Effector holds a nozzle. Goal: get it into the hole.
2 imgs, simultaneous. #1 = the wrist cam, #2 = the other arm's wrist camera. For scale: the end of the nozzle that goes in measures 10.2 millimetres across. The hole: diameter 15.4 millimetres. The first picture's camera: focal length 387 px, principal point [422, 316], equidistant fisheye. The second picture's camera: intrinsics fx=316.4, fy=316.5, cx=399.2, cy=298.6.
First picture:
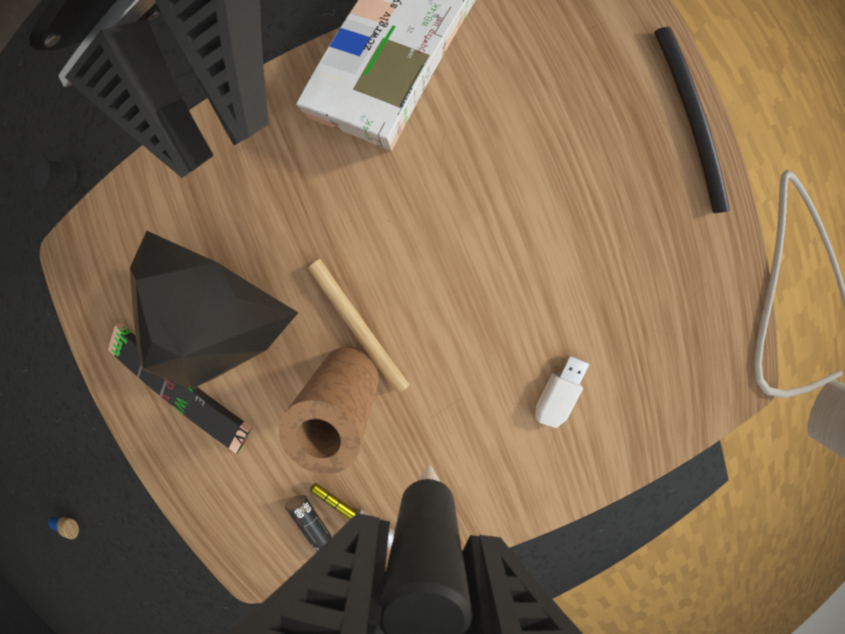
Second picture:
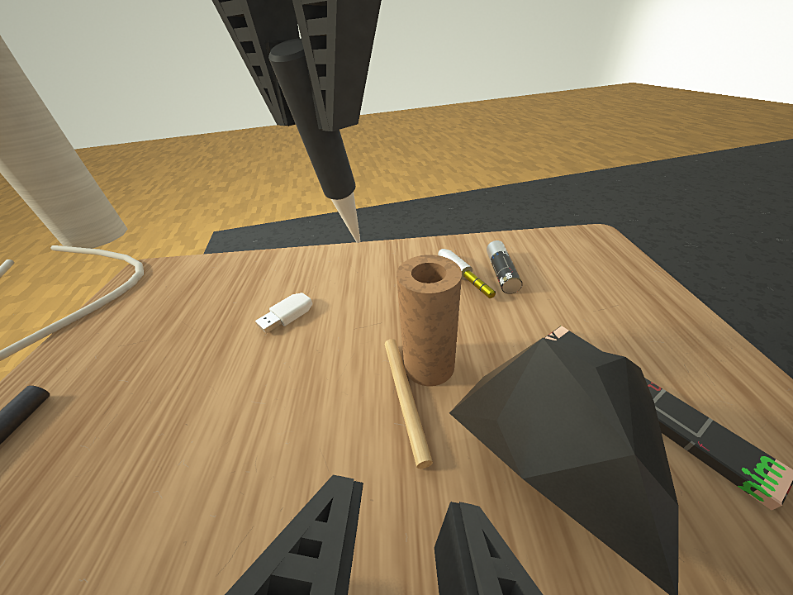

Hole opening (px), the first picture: [318, 439]
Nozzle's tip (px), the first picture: [428, 468]
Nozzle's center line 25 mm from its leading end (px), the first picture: [428, 495]
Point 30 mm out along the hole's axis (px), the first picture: [293, 491]
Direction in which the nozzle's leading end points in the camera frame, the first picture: [0.02, 0.10, 1.00]
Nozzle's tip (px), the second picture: [358, 241]
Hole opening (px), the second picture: [428, 272]
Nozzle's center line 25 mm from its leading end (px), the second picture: [343, 199]
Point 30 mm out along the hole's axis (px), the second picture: [428, 207]
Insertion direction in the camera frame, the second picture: [0.06, 0.76, 0.65]
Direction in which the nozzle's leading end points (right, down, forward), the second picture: [0.13, 0.54, 0.83]
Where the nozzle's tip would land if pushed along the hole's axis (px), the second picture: [360, 253]
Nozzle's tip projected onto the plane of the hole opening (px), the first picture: [428, 457]
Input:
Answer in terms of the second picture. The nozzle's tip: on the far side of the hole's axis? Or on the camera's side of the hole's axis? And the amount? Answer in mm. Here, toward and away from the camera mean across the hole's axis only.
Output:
21.1 mm to the far side
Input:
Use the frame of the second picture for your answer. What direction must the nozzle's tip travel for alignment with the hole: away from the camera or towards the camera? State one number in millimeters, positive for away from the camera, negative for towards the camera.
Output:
-21.1
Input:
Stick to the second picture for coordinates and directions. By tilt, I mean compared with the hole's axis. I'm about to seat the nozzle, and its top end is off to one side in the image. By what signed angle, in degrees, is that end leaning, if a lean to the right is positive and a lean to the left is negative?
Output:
-5.4°
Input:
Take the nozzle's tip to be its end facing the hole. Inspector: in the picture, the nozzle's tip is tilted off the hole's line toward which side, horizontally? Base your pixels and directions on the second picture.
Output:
Right
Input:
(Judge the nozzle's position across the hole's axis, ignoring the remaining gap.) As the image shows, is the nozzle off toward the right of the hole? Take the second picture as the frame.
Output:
No
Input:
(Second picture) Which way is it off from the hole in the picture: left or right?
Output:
Left
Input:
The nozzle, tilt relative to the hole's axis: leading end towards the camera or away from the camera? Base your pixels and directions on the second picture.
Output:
Away
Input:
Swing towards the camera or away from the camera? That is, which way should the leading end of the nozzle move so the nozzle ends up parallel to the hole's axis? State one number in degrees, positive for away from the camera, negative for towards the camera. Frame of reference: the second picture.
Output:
-16.2
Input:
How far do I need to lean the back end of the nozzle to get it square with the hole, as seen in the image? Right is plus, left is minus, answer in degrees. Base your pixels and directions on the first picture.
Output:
5.5°
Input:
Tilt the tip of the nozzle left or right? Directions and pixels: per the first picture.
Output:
Left
